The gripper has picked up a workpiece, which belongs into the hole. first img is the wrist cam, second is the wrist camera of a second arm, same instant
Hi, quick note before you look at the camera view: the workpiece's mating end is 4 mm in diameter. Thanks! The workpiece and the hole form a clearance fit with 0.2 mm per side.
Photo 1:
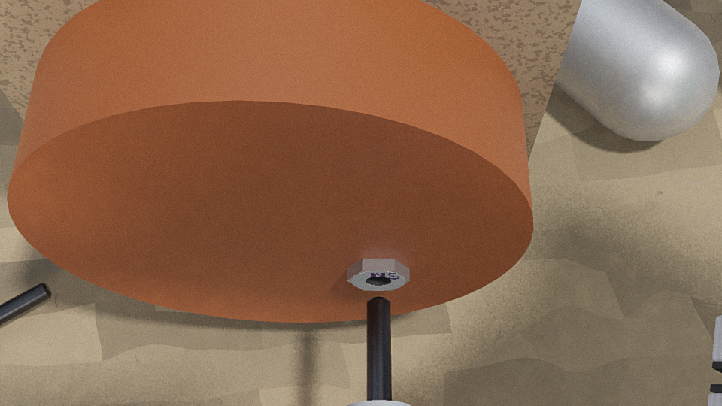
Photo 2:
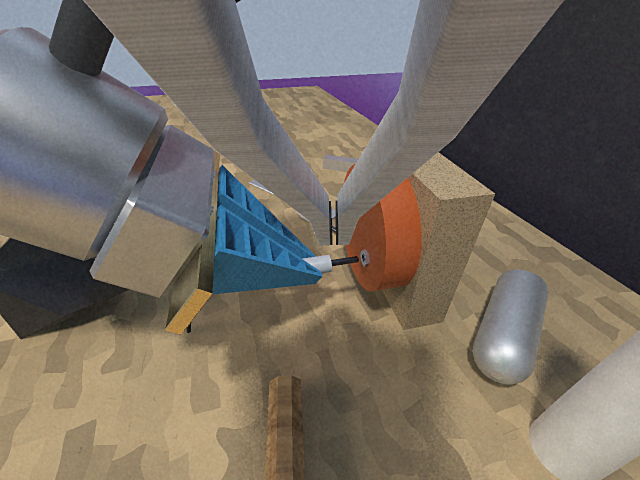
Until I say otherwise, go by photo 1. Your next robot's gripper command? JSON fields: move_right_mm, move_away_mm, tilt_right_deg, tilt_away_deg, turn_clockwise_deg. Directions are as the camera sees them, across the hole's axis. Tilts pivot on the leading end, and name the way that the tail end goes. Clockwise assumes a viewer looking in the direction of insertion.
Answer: {"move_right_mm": -0.1, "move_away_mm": 0.0, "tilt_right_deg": 0, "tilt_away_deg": 0, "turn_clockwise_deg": 0}
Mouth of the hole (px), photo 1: (378, 281)
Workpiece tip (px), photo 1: (378, 299)
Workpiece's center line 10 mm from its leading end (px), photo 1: (378, 358)
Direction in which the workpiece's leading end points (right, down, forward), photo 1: [0.01, -0.89, 0.45]
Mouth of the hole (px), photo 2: (363, 258)
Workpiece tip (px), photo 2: (358, 259)
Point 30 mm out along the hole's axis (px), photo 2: (315, 265)
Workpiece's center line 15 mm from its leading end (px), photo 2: (334, 262)
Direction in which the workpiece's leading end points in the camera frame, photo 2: [0.97, -0.13, 0.19]
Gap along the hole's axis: 3.3 mm
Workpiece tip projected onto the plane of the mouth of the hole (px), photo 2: (363, 258)
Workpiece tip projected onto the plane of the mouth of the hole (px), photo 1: (378, 280)
